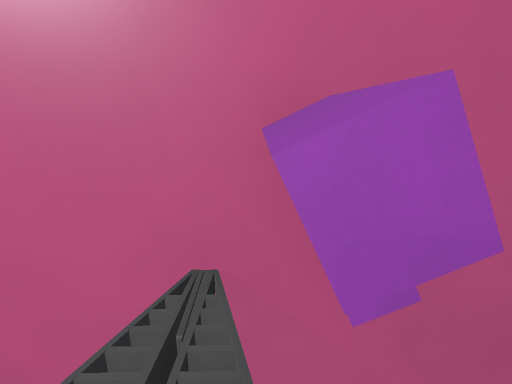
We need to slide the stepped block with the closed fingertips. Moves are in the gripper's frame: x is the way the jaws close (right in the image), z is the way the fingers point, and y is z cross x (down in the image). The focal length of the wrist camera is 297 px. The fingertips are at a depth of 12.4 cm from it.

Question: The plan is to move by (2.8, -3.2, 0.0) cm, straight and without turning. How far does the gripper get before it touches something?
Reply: About 2.7 cm

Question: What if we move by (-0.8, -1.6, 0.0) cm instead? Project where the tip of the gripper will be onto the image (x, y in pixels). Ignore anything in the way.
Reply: (182, 243)
